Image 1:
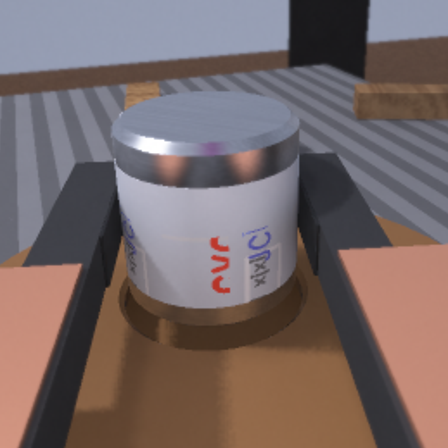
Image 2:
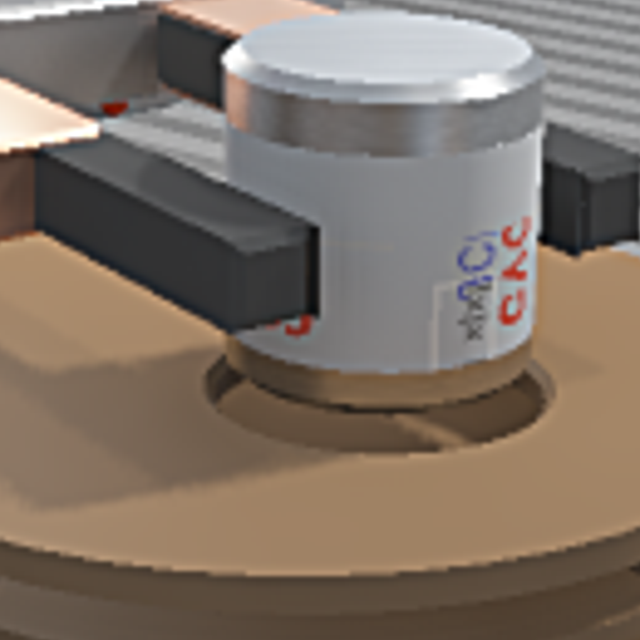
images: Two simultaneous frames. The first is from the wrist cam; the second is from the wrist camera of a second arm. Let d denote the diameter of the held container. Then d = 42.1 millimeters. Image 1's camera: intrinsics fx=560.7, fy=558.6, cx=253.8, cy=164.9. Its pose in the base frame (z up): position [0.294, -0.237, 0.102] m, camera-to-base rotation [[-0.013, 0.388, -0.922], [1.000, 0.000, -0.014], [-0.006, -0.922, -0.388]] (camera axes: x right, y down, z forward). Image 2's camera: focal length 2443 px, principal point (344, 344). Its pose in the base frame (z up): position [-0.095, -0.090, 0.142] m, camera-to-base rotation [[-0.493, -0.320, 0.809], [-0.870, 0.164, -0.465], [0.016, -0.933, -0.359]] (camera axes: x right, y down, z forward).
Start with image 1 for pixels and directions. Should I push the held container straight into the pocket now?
Yes. It's lined up and straight, so slide it straight in.
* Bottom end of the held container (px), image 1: (213, 278)
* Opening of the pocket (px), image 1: (214, 286)
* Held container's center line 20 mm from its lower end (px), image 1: (210, 209)
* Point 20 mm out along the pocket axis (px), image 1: (211, 218)
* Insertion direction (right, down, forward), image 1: [0.01, 0.92, 0.39]
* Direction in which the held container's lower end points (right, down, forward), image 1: [0.01, 0.92, 0.39]
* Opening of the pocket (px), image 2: (379, 383)
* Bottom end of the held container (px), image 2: (376, 361)
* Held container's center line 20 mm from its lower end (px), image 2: (380, 222)
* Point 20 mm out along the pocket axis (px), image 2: (382, 245)
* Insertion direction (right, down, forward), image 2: [-0.02, 0.93, 0.36]
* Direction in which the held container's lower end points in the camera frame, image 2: [-0.02, 0.93, 0.36]
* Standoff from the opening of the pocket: 3.0 mm
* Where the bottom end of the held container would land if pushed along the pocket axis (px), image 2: (376, 381)
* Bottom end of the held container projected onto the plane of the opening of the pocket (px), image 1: (214, 288)
